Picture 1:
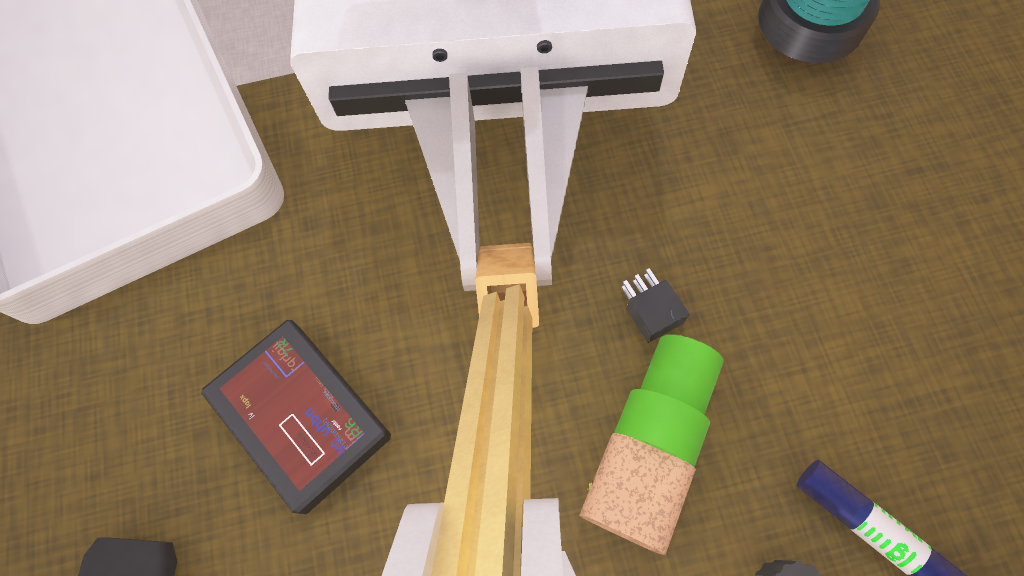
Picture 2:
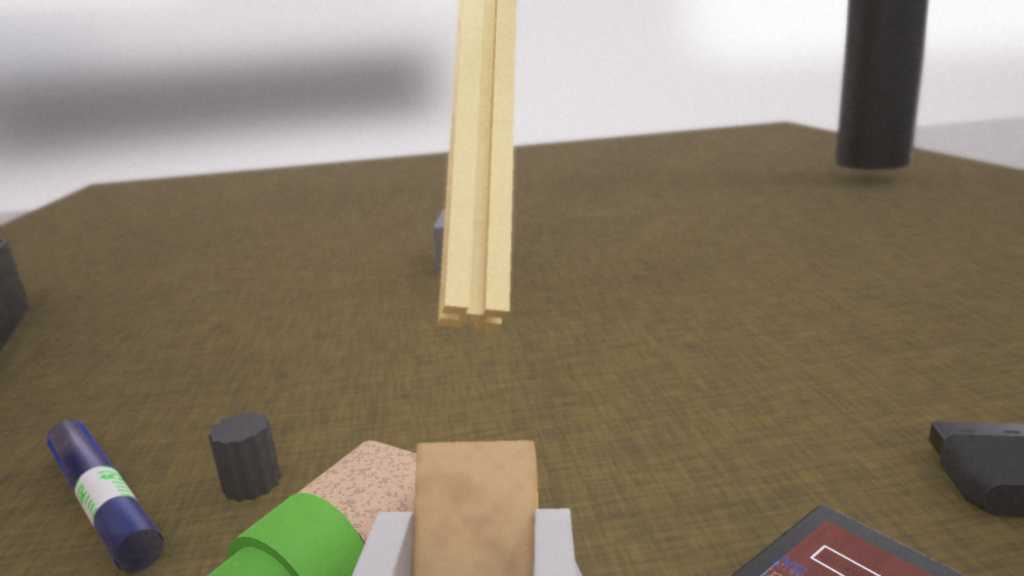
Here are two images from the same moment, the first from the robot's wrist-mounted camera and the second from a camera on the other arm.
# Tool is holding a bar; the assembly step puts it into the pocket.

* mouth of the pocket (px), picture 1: (507, 302)
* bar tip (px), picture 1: (507, 306)
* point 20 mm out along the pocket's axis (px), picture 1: (507, 333)
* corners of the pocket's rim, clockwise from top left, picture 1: (486, 285), (525, 283), (528, 318), (490, 321)
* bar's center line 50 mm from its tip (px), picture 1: (498, 409)
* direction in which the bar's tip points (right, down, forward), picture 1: [0.03, -0.37, 0.93]
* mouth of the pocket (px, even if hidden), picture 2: (480, 452)
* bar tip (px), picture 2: (472, 318)
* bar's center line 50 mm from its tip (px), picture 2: (483, 65)
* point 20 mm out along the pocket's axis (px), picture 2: (481, 333)
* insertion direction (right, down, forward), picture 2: [0.01, 0.91, -0.40]
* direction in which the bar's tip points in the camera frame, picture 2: [-0.02, 0.93, -0.37]
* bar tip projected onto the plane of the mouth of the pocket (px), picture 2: (470, 443)
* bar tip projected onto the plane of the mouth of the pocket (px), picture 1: (507, 277)

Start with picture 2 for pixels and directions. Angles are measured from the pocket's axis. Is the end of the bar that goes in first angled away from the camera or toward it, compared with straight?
away

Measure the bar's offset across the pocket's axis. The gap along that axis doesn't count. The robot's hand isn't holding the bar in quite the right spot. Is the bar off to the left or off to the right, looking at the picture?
It's off to the left.

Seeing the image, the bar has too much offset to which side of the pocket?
The left

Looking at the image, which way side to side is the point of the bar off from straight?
Left

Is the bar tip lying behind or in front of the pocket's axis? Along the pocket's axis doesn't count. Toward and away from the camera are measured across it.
in front

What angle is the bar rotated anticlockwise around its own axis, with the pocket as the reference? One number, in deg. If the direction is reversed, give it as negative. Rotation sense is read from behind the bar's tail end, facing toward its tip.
16

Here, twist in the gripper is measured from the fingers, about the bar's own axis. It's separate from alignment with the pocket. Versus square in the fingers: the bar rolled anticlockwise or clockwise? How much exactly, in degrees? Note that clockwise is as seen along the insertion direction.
anticlockwise, 16°

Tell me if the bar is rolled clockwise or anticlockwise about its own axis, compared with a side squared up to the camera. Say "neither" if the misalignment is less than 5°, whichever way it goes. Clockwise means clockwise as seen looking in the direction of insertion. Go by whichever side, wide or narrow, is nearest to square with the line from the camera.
anticlockwise
